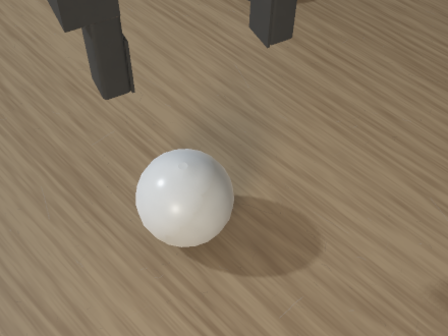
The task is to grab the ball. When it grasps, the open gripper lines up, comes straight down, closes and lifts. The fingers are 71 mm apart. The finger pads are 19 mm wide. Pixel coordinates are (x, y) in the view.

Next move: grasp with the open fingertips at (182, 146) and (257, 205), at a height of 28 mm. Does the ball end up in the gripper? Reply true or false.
false
